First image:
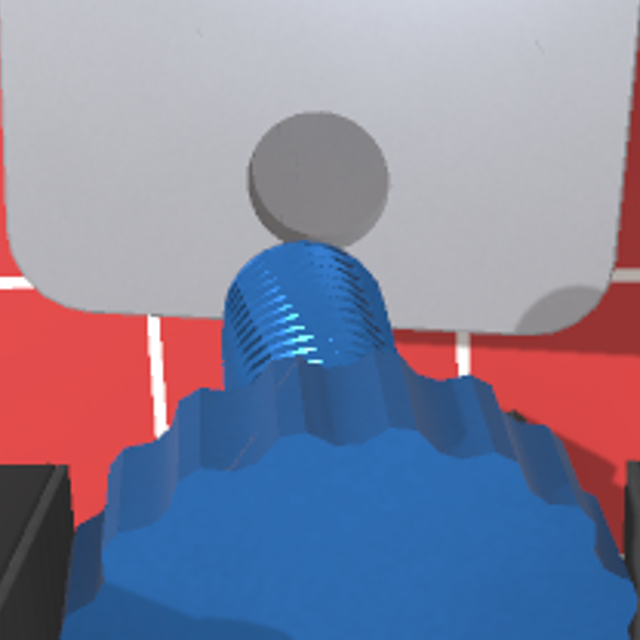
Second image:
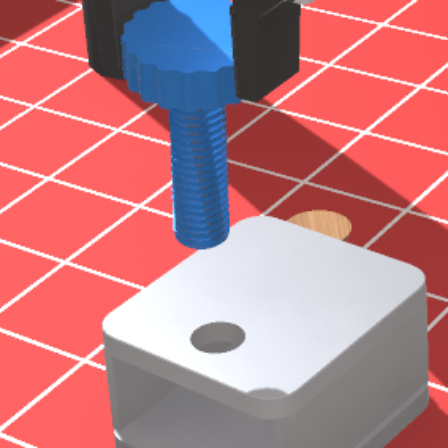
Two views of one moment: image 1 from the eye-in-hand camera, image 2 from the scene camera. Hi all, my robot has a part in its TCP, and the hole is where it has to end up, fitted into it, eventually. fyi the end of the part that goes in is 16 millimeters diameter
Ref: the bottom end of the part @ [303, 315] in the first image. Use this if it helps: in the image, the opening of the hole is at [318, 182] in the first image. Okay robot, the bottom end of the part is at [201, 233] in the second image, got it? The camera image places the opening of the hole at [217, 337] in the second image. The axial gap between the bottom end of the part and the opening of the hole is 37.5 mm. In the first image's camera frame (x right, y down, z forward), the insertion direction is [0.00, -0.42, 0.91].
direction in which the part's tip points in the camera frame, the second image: [0.03, 0.83, 0.56]
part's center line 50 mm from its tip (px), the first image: [338, 572]
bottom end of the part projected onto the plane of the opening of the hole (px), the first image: [322, 215]

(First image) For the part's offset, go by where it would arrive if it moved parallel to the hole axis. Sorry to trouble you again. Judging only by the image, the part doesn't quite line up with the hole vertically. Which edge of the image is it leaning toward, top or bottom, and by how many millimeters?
Bottom, 3.8 mm

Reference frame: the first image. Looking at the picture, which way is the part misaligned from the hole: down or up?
Down

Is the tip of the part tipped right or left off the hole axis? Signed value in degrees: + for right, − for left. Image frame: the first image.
-6.1

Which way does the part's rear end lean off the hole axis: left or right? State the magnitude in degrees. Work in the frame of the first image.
right, 6.1°
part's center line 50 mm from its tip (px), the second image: [196, 84]

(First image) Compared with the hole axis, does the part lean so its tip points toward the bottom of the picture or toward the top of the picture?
up

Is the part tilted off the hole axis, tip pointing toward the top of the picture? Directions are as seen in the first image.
yes
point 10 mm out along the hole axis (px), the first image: [313, 204]
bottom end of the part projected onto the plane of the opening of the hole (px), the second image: [211, 344]

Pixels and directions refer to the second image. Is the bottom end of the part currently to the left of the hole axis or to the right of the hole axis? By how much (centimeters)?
left, 0.21 cm

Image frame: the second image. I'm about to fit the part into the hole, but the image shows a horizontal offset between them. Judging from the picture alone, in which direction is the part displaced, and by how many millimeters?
Left, 2.1 mm.
